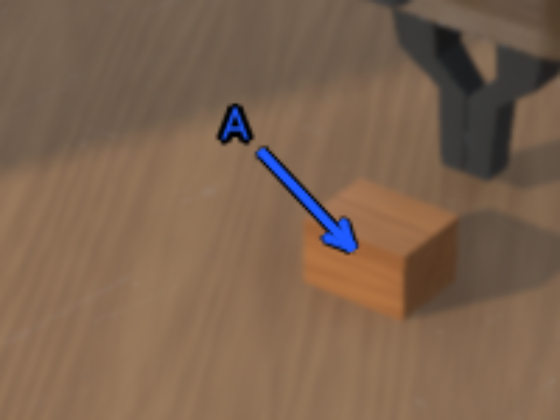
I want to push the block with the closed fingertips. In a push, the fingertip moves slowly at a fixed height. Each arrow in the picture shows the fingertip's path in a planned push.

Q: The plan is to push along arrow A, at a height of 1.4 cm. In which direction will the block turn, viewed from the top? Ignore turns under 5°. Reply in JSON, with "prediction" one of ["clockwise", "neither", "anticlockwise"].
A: {"prediction": "anticlockwise"}
